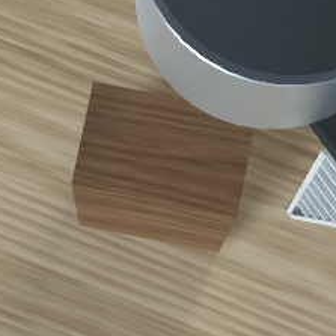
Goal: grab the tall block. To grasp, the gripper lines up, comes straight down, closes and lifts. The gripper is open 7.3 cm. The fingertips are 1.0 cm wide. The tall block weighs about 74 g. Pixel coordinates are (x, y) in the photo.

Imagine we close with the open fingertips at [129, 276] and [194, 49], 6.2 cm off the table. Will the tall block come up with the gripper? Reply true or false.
true
